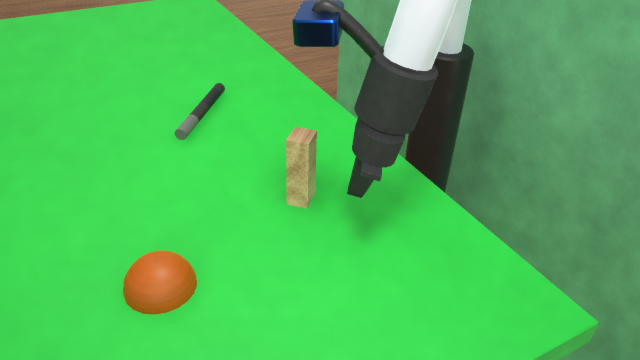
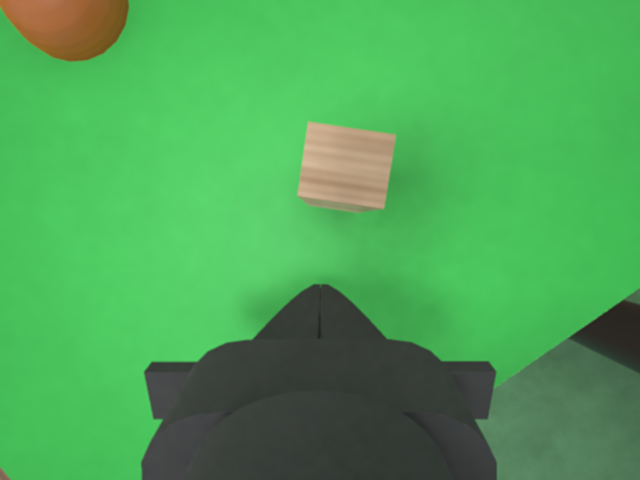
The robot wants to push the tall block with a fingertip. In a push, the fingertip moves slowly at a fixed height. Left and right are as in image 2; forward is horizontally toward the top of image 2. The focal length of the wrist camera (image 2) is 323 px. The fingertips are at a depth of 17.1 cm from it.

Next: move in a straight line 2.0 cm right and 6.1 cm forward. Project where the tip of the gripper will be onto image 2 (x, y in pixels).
[359, 179]

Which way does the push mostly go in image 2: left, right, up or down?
up

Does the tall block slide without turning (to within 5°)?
No

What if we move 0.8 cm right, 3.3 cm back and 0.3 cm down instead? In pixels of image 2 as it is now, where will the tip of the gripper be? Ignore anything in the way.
[335, 356]

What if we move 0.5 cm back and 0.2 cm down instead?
[320, 305]

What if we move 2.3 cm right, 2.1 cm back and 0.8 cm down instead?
[362, 331]
